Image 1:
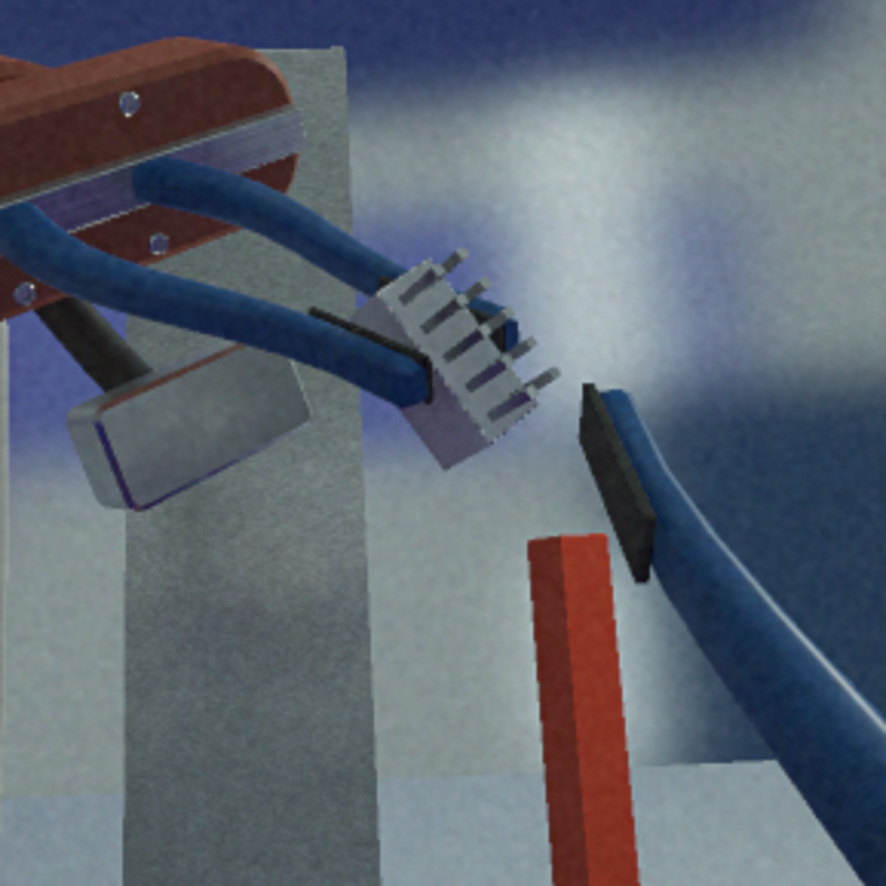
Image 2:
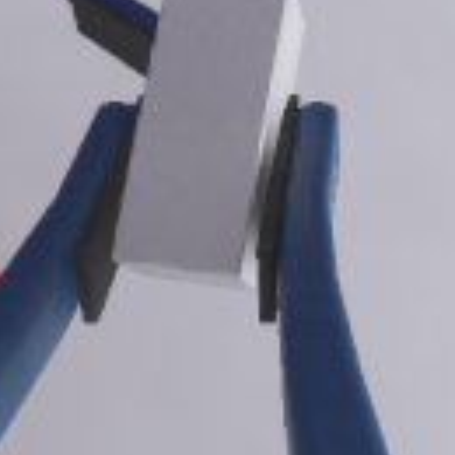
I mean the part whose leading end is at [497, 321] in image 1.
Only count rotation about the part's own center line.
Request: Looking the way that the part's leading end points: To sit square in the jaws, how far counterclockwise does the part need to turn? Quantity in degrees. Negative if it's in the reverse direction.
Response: 8
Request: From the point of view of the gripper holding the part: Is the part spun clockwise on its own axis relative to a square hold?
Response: Yes
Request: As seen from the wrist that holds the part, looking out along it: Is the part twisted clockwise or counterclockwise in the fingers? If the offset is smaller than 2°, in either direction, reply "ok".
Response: Clockwise
